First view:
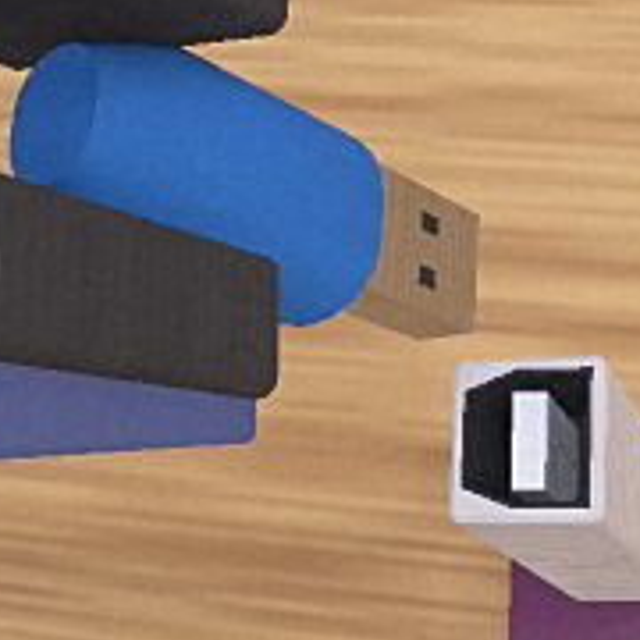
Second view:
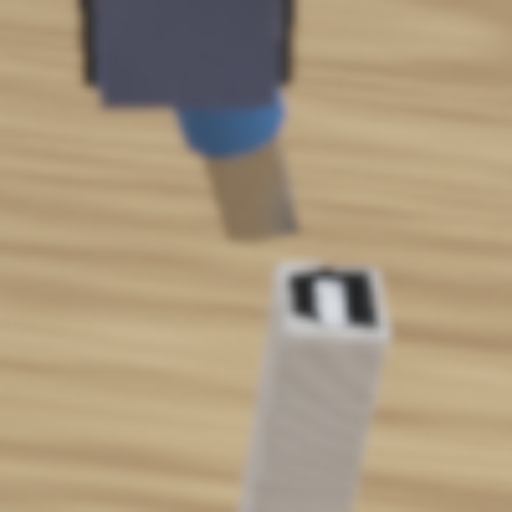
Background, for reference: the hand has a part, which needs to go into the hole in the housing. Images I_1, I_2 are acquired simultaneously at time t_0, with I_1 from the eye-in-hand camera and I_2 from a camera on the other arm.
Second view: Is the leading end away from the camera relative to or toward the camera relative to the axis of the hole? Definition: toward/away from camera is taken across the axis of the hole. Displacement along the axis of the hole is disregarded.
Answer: Away
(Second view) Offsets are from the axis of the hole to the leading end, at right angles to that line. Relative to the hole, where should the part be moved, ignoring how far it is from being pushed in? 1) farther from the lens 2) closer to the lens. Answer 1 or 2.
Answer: 2
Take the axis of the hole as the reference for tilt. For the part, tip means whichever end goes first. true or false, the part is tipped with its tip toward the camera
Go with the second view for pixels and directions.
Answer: false
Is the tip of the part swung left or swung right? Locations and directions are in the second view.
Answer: It's swung right.
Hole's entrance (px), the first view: (526, 438)
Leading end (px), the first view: (433, 282)
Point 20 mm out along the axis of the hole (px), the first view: (446, 359)
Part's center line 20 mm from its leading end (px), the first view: (233, 193)
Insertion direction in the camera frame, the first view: [0.13, 0.17, 0.98]
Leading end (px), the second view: (262, 218)
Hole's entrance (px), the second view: (332, 297)
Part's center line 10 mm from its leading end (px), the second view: (239, 139)
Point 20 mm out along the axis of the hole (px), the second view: (363, 124)
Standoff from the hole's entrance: 1.3 mm
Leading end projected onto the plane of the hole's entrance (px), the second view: (260, 229)
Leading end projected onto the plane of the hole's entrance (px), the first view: (438, 287)
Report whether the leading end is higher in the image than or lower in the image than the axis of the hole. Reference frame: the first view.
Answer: Higher
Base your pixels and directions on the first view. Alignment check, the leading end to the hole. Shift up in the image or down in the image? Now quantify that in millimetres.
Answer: Down, 10.5 mm
